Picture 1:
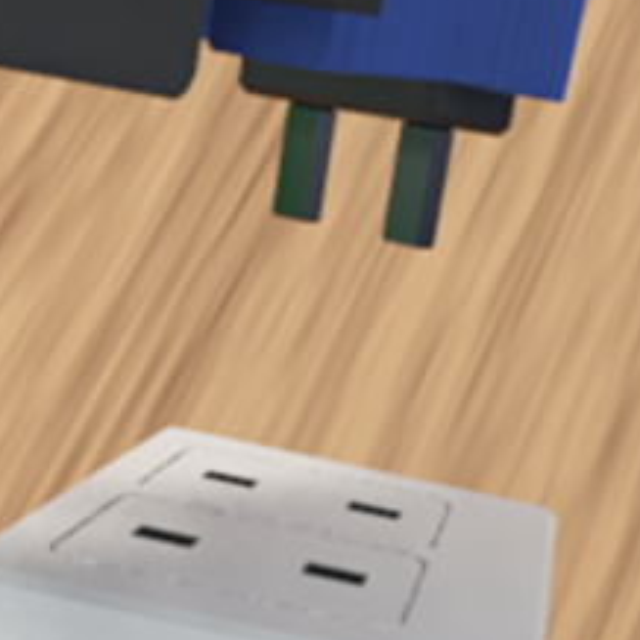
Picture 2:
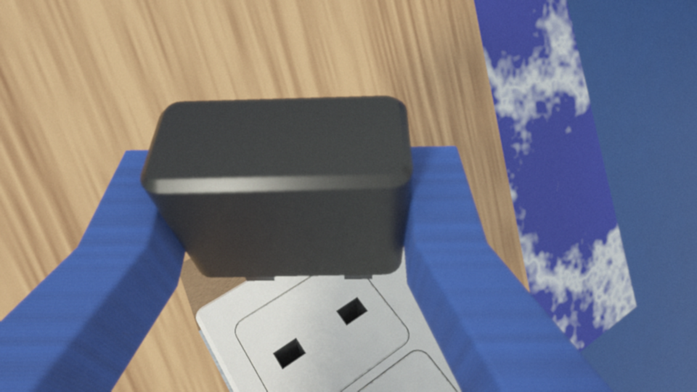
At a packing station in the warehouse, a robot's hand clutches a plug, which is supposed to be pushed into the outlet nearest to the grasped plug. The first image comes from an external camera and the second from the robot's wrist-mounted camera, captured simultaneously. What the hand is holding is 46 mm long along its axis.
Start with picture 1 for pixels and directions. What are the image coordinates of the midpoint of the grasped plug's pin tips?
[349, 232]

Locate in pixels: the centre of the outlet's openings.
[302, 494]

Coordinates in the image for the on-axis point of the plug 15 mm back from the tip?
[367, 123]

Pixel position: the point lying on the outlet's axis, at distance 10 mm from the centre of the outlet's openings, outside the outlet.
[313, 429]

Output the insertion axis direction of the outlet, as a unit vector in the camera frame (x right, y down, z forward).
[-0.18, 0.94, 0.29]

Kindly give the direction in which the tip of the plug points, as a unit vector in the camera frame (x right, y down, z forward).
[-0.17, 0.95, 0.28]

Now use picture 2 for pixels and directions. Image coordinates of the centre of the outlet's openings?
[321, 331]

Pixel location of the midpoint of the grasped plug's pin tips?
[310, 273]

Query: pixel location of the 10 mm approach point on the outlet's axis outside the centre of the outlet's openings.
[319, 319]

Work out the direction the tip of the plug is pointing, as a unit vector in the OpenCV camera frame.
[0.04, 0.58, 0.82]

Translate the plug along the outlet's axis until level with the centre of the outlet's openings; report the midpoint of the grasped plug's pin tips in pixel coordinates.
[321, 331]

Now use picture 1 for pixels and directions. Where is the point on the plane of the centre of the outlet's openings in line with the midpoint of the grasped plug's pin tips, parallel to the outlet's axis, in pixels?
[301, 494]

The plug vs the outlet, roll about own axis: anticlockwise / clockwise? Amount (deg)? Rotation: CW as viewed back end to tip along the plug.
34.8° clockwise
